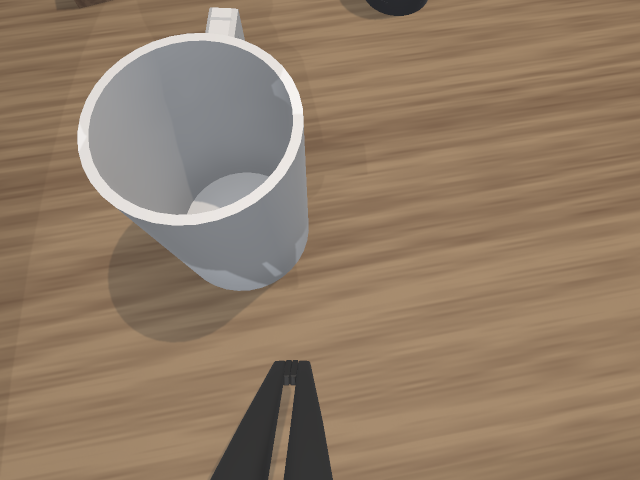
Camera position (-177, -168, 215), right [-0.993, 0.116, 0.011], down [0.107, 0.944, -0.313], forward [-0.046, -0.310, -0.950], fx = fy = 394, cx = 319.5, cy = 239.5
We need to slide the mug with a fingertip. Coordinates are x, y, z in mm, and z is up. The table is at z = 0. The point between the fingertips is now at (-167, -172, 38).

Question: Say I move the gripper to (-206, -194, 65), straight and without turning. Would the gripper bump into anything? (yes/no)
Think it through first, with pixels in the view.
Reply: Path of the gripper's tip: (292, 364) to (382, 291)
Height above the table: 38 mm to 65 mm
Nothing is in the way.
Answer: no

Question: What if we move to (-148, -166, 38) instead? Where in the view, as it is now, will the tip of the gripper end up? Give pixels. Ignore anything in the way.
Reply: (247, 382)

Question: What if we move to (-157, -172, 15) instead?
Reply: (274, 367)

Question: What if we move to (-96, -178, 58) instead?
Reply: (98, 367)

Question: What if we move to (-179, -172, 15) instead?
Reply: (319, 361)

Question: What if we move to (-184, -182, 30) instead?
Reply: (327, 337)

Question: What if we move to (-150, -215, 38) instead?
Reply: (246, 270)

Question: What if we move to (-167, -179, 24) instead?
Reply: (292, 347)
